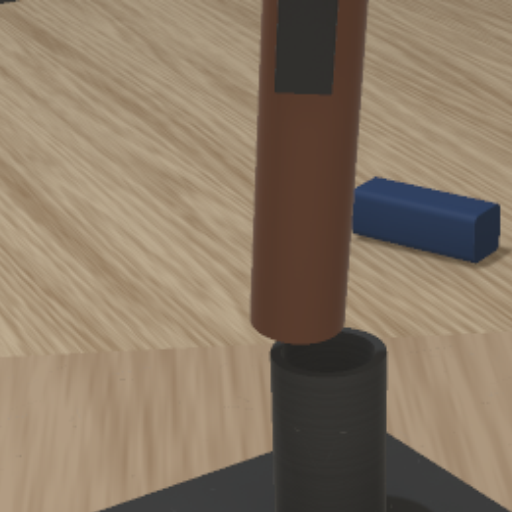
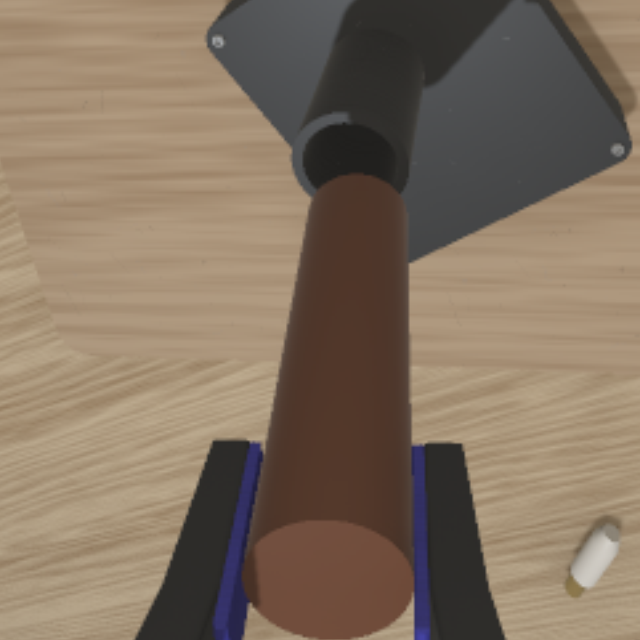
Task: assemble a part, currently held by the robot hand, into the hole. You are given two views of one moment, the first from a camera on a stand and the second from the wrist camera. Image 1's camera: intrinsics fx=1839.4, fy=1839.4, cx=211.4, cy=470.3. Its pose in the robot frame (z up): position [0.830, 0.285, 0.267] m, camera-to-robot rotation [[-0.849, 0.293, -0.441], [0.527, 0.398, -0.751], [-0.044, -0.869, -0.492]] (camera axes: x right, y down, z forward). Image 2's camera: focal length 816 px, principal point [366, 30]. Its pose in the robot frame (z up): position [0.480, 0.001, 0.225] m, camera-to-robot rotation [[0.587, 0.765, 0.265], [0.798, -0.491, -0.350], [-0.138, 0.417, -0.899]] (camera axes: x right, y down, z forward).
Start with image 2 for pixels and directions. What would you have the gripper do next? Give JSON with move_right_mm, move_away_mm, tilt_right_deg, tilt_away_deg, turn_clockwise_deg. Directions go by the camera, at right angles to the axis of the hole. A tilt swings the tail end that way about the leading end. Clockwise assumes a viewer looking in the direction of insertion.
{"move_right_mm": -5.5, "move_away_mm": -7.4, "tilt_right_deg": -5, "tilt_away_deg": 5, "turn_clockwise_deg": 0}
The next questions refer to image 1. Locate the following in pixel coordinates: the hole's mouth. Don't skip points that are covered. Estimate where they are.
[328, 351]
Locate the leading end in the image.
[297, 319]
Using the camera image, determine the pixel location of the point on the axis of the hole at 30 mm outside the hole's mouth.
[326, 252]
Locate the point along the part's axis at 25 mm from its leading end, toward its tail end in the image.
[301, 238]
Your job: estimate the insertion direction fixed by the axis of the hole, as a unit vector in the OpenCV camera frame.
[0.04, 0.87, 0.49]
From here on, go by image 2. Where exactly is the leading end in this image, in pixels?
[357, 217]
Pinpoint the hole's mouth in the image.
[349, 164]
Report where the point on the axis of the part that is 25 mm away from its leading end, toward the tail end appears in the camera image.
[352, 277]
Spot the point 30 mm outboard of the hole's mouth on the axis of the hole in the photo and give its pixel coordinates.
[330, 235]
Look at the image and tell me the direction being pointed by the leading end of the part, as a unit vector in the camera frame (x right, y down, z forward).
[0.04, -0.35, 0.94]
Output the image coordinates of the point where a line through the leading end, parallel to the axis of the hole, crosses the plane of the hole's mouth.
[363, 190]
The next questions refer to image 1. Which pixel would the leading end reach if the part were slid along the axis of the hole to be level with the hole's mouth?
[298, 357]
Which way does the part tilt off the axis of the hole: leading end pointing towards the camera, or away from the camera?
away
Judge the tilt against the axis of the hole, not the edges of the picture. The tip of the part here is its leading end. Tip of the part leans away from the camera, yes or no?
Yes
